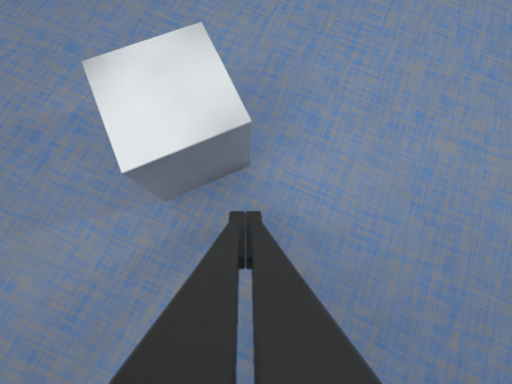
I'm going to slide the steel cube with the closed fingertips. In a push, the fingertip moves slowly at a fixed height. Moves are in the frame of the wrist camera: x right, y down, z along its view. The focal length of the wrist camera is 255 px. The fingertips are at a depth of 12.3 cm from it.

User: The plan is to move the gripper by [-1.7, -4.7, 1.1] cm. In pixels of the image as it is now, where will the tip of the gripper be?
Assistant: [214, 125]

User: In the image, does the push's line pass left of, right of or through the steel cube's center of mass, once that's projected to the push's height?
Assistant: Right of it

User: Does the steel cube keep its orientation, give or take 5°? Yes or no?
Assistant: No

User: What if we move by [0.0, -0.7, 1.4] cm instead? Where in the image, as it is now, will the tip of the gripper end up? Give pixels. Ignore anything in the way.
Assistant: [246, 201]

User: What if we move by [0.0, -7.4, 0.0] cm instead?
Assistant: [245, 63]
